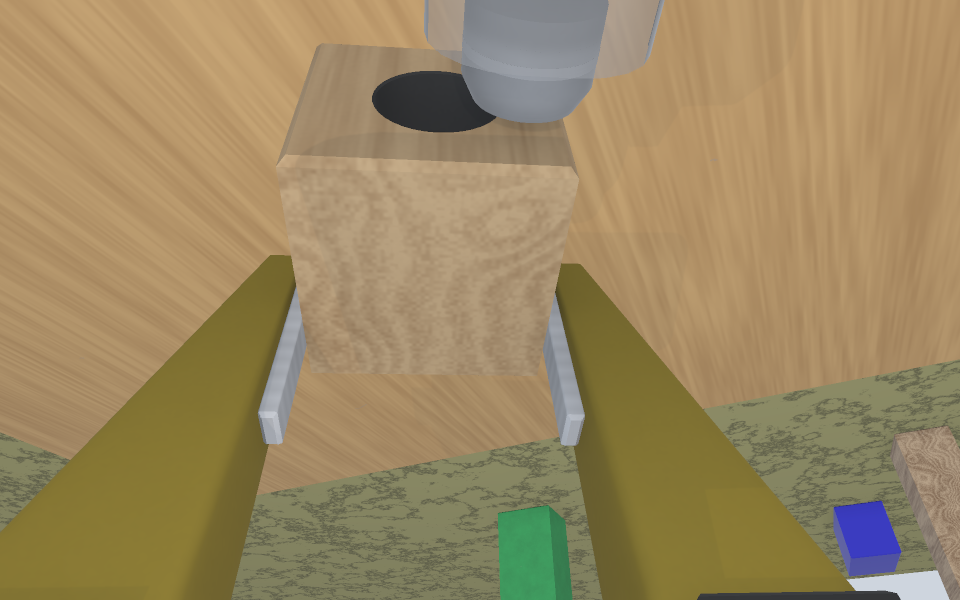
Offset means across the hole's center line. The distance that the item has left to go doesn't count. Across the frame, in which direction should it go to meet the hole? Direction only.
left
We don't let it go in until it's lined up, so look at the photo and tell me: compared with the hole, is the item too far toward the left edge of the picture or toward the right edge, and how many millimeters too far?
Toward the right edge, 10.7 mm
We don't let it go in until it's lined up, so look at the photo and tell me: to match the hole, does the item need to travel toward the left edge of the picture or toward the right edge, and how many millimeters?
Toward the left edge, 10.7 mm
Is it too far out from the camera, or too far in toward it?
Too far in toward the camera, 2.6 mm.
